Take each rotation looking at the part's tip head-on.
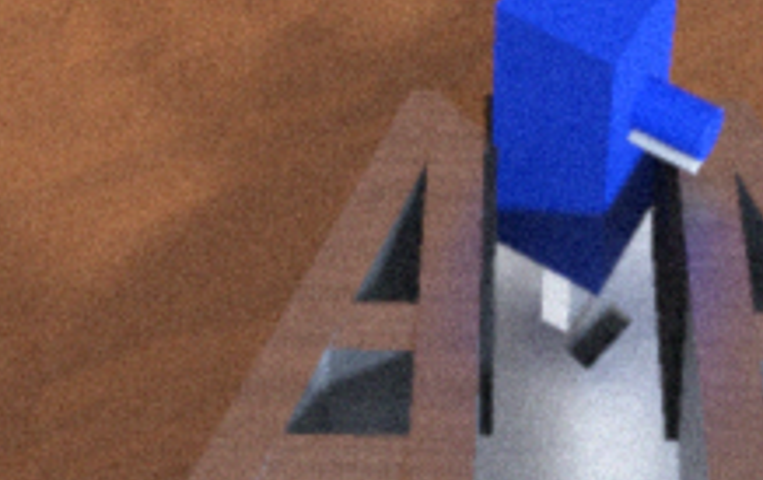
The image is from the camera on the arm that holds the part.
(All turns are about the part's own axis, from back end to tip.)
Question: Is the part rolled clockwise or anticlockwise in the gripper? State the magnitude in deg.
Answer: 29° anticlockwise
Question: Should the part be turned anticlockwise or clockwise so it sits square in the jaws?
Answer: Clockwise
